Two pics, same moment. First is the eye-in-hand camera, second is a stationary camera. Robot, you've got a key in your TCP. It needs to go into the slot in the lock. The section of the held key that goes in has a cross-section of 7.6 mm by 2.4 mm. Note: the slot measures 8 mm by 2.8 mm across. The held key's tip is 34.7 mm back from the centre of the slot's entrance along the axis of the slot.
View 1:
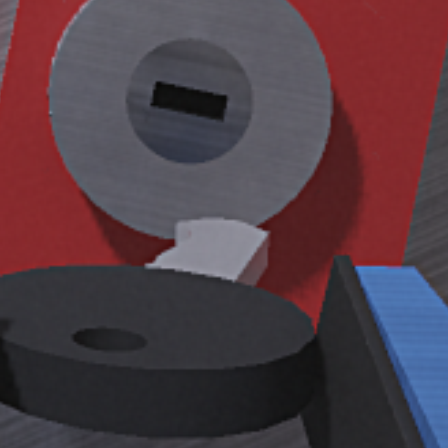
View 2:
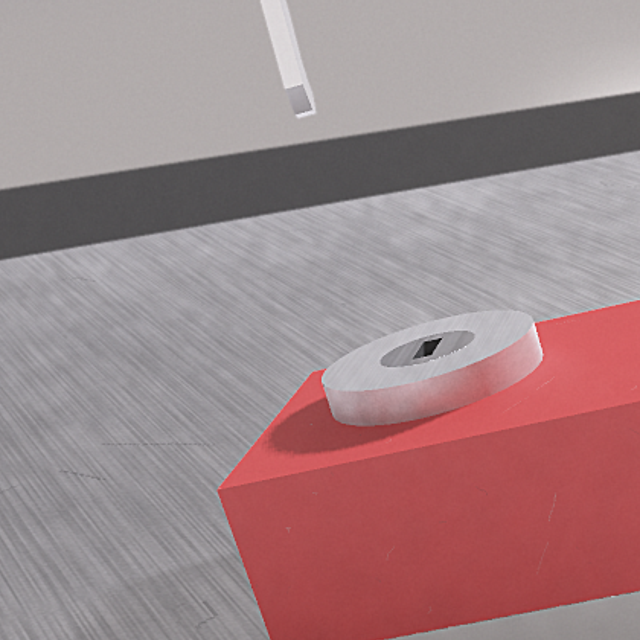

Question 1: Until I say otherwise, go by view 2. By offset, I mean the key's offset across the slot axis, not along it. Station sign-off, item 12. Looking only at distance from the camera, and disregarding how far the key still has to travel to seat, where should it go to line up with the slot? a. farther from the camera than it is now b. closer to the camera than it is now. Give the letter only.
b
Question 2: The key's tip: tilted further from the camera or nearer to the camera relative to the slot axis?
nearer
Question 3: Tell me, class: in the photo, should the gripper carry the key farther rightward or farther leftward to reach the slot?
It should carry it farther rightward.
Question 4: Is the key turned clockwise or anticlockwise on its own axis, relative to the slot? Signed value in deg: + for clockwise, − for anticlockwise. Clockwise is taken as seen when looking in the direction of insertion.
-10
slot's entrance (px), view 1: (189, 101)
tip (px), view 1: (225, 234)
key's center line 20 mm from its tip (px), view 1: (170, 299)
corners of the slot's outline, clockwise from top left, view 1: (155, 80), (228, 96), (223, 121), (150, 106)
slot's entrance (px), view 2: (427, 348)
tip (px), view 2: (305, 114)
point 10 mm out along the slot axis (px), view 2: (406, 280)
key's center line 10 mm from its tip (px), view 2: (285, 40)
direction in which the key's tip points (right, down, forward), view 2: [0.26, 0.96, 0.02]
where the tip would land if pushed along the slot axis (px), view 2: (382, 358)
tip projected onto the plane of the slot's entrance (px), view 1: (176, 160)
